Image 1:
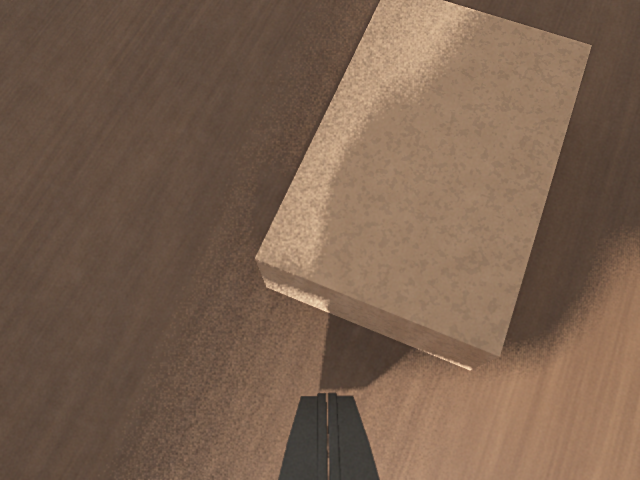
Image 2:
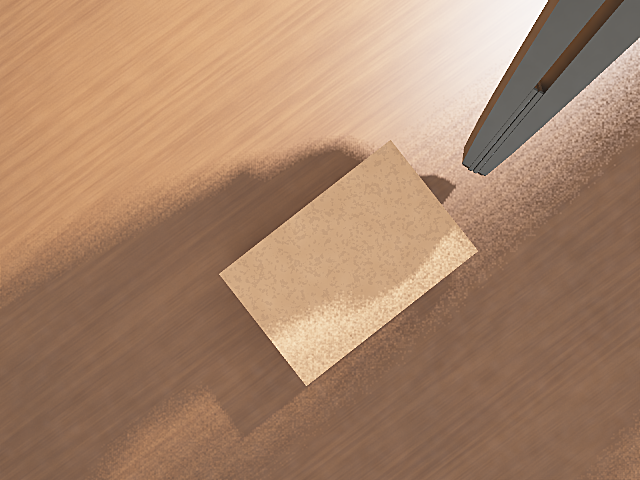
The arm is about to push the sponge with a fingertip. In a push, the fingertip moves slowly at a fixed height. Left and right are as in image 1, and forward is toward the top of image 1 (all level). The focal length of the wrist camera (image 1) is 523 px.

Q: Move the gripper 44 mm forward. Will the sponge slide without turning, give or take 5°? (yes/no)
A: no

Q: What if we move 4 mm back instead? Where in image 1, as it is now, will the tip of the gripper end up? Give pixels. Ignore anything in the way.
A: [327, 436]

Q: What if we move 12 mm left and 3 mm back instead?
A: [278, 429]

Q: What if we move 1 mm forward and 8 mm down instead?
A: [327, 416]
